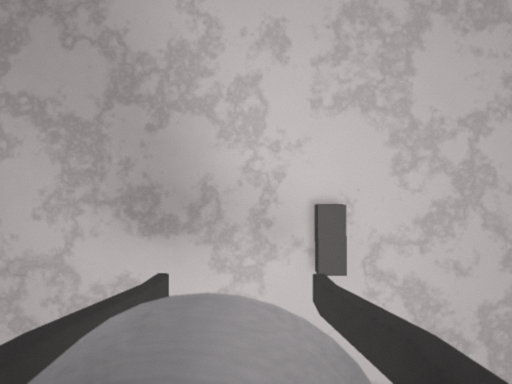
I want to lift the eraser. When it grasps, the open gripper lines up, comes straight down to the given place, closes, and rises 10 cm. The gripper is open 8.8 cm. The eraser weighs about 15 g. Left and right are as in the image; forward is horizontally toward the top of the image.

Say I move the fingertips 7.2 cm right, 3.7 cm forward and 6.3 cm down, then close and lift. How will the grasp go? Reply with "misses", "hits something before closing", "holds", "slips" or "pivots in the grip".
holds
